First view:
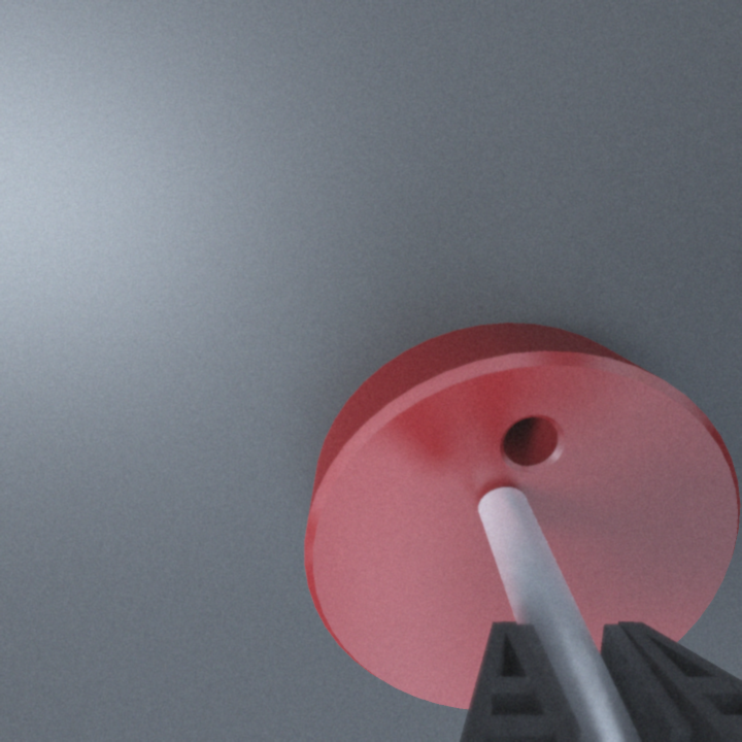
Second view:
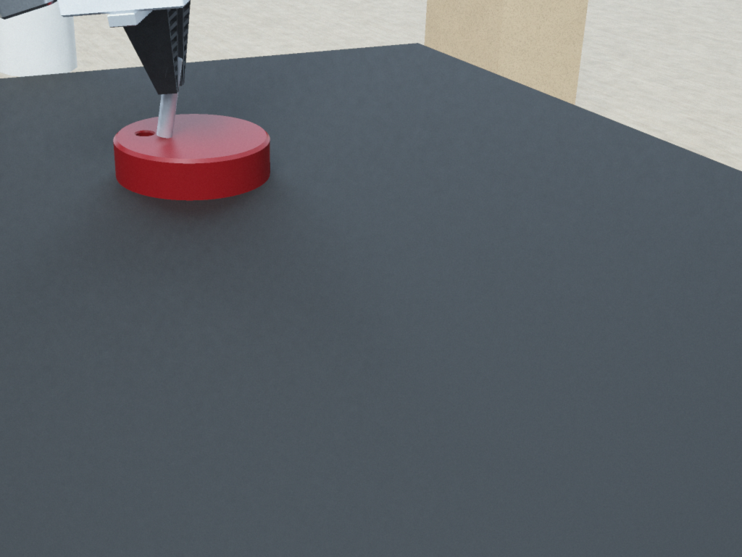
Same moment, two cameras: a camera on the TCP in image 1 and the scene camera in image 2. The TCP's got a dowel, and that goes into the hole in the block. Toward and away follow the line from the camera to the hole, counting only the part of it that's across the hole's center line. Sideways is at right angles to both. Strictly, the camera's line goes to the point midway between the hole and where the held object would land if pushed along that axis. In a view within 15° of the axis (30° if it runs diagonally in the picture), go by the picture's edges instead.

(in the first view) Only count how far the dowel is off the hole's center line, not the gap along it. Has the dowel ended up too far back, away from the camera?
Yes
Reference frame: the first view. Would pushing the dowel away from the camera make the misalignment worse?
Yes
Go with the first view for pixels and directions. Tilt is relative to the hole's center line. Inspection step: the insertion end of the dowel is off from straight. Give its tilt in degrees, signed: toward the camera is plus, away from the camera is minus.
9°
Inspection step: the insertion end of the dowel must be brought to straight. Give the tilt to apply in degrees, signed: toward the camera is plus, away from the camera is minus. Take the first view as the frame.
-9°
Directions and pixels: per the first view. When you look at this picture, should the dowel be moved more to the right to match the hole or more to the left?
right
